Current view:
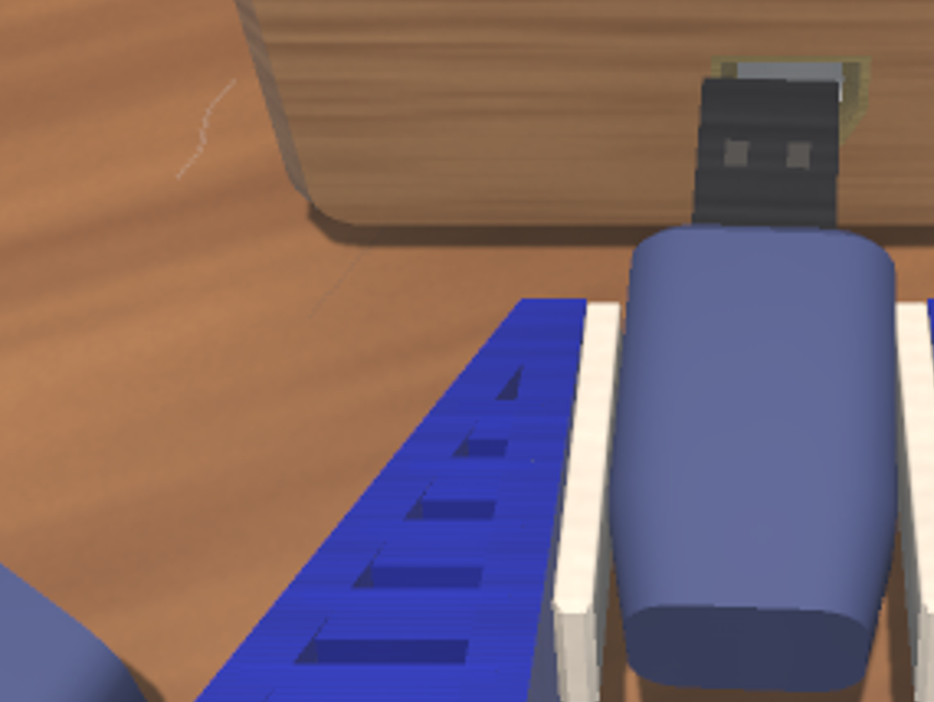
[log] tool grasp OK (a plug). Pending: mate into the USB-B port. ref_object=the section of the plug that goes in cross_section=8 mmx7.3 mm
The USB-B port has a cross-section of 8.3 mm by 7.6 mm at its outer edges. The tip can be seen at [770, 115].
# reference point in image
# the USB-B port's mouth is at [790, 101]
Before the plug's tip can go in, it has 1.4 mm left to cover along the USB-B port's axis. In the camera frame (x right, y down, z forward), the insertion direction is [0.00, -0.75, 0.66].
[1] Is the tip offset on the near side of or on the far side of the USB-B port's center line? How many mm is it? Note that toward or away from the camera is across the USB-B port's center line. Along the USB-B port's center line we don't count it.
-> 0.4 mm to the near side
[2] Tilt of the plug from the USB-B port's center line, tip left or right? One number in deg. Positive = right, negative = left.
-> 2
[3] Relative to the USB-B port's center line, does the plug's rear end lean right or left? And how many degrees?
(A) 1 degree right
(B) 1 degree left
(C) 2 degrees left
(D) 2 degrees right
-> C
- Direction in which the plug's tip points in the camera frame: [0.04, -0.75, 0.66]
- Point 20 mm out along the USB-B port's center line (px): [794, 392]
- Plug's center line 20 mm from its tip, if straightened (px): [772, 411]
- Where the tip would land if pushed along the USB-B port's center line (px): [770, 97]
